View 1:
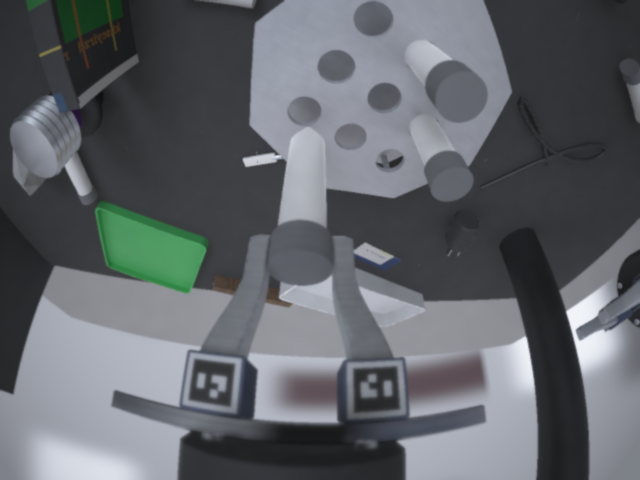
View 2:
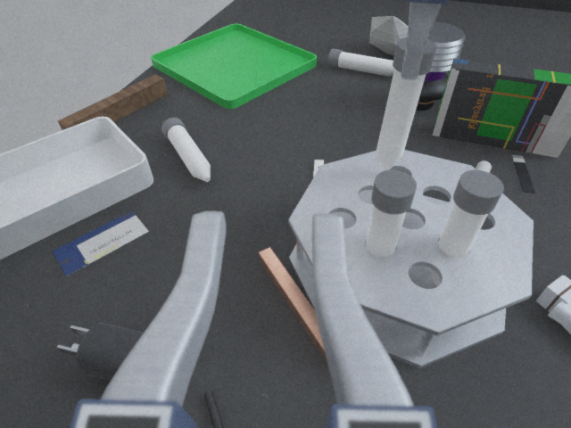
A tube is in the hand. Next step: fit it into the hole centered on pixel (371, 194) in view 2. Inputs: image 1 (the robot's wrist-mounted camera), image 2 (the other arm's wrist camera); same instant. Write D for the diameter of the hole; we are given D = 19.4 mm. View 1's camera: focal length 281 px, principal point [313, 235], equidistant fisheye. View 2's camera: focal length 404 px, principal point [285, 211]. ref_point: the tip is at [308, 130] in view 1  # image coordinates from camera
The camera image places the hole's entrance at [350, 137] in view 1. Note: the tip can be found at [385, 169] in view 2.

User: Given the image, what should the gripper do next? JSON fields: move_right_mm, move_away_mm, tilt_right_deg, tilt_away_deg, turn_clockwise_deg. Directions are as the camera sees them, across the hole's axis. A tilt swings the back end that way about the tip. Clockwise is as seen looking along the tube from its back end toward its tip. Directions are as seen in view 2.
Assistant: {"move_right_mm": -5.7, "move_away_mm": -25.3, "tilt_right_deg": -2, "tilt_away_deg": 0, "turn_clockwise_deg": 0}
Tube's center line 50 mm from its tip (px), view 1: [304, 185]
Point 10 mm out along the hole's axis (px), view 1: [352, 146]
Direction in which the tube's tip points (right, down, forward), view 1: [0.02, -0.77, 0.64]
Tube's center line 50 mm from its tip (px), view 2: [400, 111]
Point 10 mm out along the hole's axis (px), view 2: [373, 184]
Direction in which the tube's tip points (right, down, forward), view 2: [-0.02, 0.69, 0.72]
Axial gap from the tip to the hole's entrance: 3.6 mm
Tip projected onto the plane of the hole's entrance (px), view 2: [384, 173]
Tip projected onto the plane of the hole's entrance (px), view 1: [308, 127]

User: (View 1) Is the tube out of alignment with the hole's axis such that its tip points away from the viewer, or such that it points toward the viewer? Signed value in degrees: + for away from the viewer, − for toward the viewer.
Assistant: +2

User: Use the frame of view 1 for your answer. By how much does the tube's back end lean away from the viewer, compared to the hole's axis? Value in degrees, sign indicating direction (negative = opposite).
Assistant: -2

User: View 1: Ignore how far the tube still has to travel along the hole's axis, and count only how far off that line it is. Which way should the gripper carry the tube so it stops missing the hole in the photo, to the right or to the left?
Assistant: It should carry it to the right.

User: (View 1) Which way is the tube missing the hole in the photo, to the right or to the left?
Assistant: It's missing it to the left.
